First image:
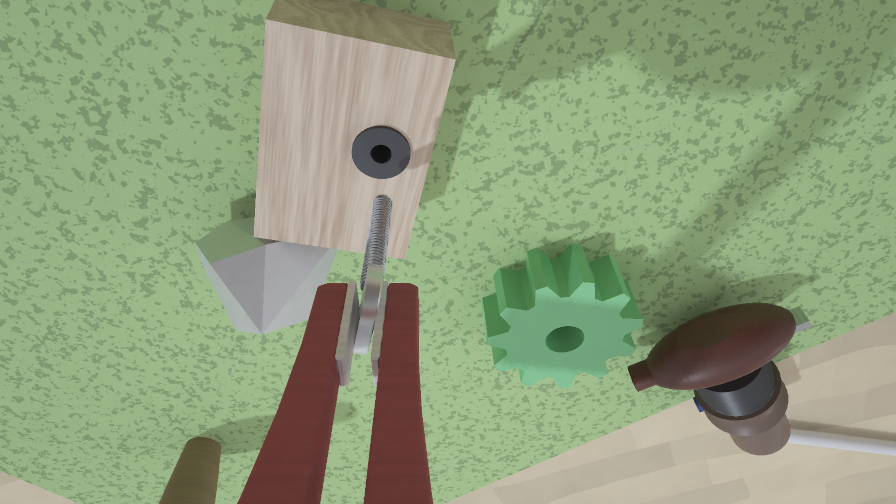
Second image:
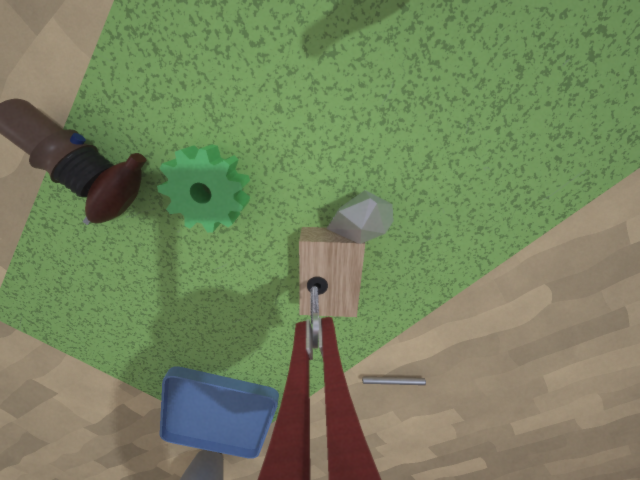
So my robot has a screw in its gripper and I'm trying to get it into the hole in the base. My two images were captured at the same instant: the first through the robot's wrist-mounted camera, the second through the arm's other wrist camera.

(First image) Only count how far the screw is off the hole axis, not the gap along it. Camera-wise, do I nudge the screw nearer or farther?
nearer
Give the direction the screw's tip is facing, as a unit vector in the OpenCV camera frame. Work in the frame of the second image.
[-0.01, -0.45, 0.89]
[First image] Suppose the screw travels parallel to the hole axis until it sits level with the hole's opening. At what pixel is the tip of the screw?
[384, 175]
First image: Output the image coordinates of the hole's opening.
[381, 154]
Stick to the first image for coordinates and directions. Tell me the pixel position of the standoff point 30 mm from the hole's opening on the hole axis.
[377, 225]
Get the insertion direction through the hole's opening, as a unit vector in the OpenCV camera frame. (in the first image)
[-0.05, -0.64, 0.77]
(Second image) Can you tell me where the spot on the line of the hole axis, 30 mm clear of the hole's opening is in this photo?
[316, 315]
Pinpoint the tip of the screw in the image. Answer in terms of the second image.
[314, 289]
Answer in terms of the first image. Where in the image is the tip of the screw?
[382, 201]
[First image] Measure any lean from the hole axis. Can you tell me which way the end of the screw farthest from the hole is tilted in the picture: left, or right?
Left
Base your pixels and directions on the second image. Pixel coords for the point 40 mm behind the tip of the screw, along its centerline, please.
[315, 333]
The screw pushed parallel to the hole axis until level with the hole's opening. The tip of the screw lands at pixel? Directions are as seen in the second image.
[314, 279]
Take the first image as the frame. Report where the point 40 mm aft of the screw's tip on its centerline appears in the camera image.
[366, 318]
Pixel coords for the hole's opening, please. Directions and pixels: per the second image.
[317, 286]
